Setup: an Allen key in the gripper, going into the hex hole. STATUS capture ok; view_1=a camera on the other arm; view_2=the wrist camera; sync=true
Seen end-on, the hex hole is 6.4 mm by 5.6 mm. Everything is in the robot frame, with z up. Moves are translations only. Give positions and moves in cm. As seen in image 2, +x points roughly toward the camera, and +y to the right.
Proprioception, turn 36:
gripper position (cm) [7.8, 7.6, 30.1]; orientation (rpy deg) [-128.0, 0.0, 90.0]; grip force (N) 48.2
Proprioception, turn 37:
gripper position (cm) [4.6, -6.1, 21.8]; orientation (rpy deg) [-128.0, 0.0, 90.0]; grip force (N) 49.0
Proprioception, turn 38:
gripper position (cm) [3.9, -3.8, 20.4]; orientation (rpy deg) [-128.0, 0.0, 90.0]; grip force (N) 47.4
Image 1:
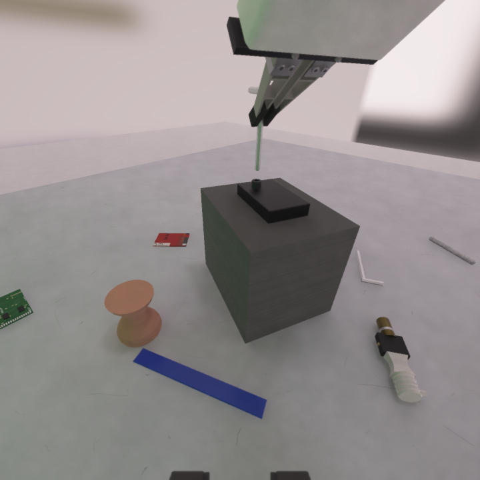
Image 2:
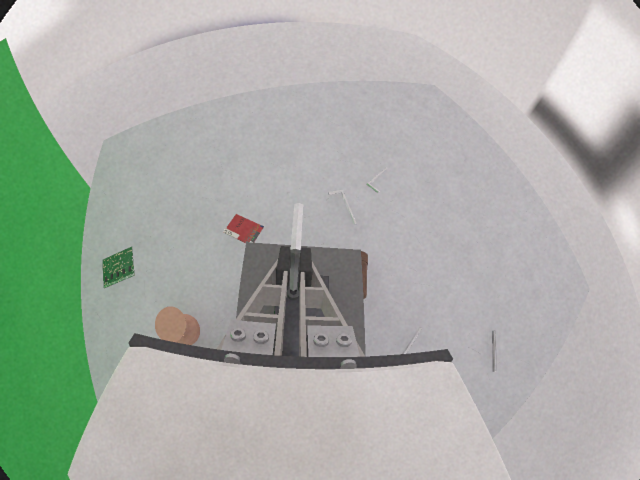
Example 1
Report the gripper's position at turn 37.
[4.6, -6.1, 21.8]
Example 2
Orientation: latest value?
[-128.0, 0.0, 90.0]
